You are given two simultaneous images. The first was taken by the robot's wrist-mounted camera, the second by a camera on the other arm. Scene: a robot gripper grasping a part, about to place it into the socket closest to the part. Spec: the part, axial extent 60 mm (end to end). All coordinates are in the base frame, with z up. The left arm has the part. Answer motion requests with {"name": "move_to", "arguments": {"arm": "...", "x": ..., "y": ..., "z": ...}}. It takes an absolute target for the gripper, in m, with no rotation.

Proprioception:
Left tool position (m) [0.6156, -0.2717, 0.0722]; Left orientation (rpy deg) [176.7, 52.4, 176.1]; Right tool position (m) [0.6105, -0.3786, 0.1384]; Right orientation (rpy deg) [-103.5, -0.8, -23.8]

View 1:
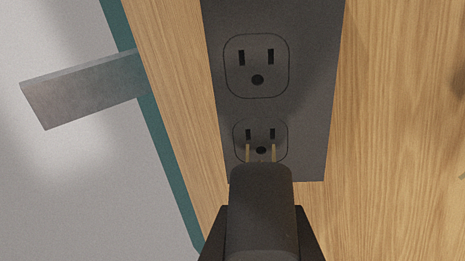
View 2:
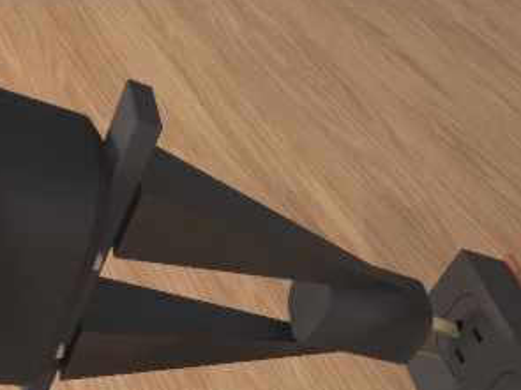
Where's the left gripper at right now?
[0.6156, -0.2717, 0.0722]
